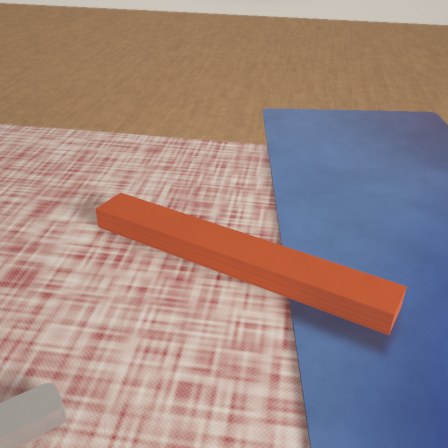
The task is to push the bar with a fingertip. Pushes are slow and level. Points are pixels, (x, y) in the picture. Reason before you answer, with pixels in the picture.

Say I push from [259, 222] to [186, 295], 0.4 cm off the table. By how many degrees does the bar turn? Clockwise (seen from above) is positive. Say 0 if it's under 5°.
Center of mass: [235, 253]
Looking along the push, its line passes 0.7 cm right of the center of mass.
Pushing on the right turns it counterclockwise.
Answer: -33
